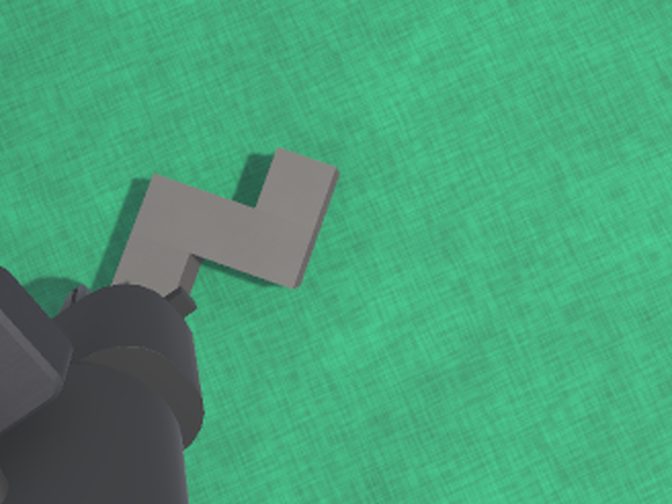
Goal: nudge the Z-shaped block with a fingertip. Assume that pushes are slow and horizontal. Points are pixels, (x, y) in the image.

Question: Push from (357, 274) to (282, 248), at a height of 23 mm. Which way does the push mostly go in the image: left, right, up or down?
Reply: left

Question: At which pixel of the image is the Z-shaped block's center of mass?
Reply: (229, 231)

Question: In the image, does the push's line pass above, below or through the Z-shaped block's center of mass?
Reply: Through it

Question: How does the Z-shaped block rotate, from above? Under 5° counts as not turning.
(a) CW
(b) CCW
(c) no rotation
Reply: c
